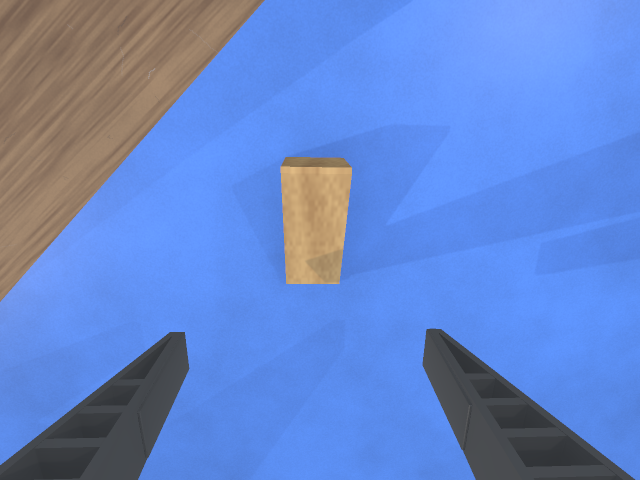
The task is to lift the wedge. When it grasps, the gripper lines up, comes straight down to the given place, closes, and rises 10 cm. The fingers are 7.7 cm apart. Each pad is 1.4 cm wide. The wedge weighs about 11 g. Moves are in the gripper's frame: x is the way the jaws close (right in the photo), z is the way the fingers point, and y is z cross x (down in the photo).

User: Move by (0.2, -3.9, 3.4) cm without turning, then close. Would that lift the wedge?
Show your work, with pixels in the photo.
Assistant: Open fingertips: (207, 208) and (411, 208)
Their height above the table: 0.7 cm
Way in: clear.
The fingers overlap it by 1.7 cm from their tips.
Width at the pads: 2.1 cm
Once gripped, the pads press on it head-on.
Weight: about 11 g
Center of mass: (314, 211), 0.1 cm horizontally from the middle of where it's gripped
The pads can hold that.
Answer: Yes

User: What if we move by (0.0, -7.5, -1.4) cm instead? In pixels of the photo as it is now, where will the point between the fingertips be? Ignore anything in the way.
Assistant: (306, 101)

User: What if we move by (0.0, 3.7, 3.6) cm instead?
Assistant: (307, 371)

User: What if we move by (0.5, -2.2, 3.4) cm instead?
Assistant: (319, 250)

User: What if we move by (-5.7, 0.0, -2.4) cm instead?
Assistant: (88, 405)

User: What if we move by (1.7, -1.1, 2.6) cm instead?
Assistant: (350, 285)

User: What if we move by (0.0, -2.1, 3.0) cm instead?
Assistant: (306, 256)
